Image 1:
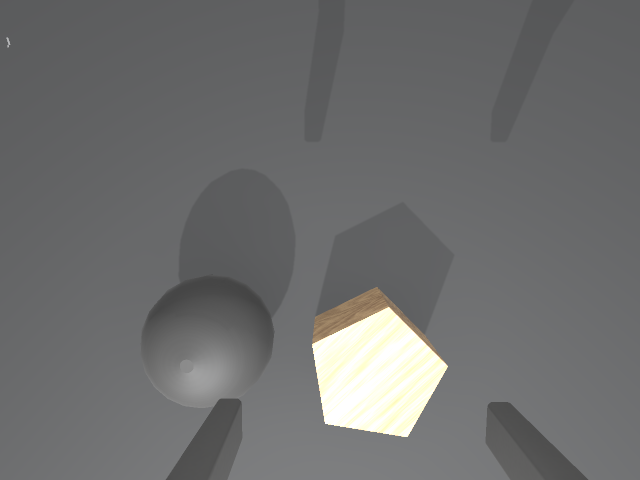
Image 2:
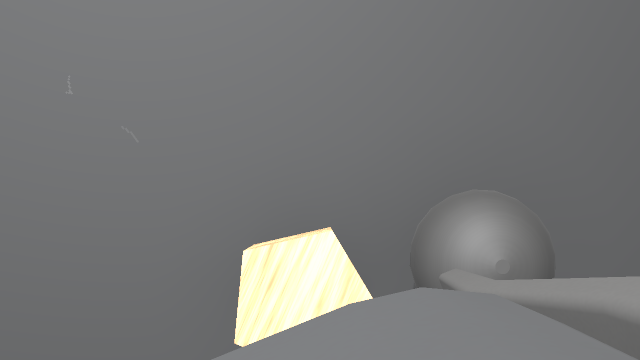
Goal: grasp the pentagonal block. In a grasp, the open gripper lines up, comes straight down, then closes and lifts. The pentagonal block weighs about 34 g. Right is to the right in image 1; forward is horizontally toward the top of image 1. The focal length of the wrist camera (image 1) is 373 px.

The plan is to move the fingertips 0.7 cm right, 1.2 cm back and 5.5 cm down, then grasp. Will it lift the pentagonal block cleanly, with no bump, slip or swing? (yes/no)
yes

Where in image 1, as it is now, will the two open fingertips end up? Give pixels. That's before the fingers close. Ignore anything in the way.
(289, 372) and (445, 374)

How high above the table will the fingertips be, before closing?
2.0 cm
